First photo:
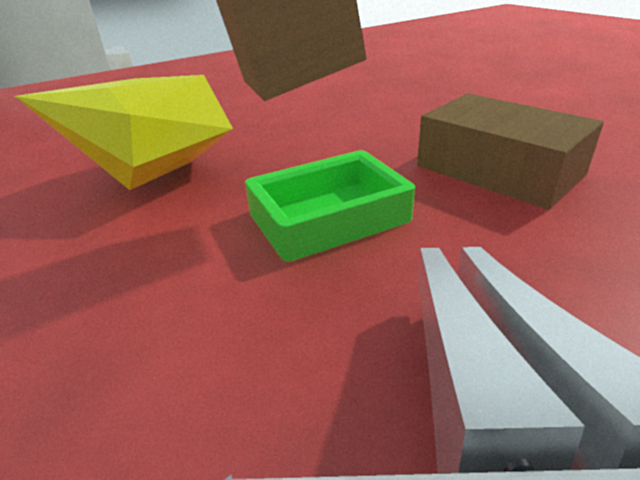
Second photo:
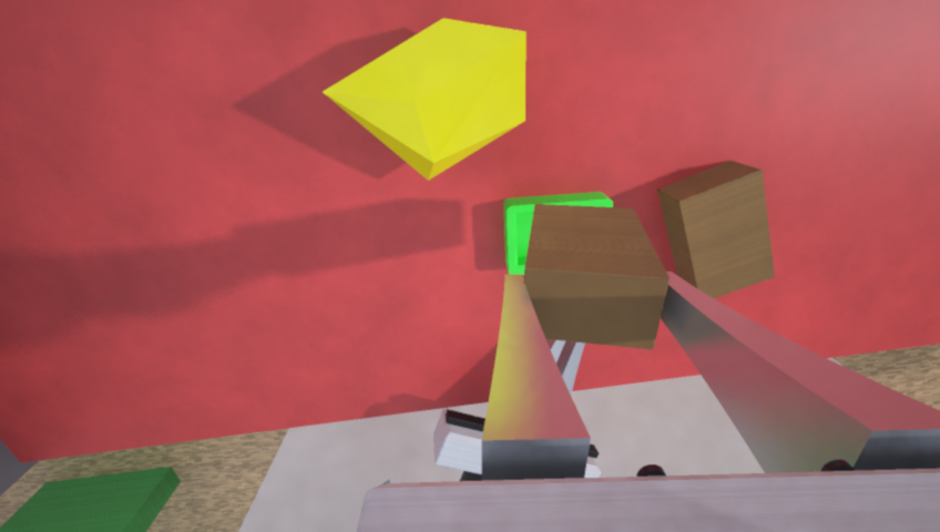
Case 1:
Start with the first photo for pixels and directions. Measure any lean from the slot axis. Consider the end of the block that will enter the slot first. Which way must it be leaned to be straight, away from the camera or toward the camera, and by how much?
Toward the camera, 5.8°
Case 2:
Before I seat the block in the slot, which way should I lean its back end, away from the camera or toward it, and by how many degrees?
Away from the camera, by 5.8 degrees.
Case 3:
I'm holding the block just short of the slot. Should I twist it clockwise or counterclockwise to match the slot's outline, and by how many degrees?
Counterclockwise, 3.2 degrees.
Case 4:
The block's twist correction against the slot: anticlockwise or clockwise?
The twist correction is anticlockwise.
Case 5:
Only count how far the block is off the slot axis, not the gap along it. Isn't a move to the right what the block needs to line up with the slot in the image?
Yes
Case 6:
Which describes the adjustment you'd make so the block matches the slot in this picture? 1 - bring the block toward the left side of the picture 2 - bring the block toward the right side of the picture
2
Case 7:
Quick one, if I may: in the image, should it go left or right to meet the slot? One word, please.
right
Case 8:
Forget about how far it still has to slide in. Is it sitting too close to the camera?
No
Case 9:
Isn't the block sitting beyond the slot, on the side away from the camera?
Yes
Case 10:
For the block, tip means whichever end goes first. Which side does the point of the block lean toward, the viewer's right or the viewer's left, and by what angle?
The viewer's right, 10.7°
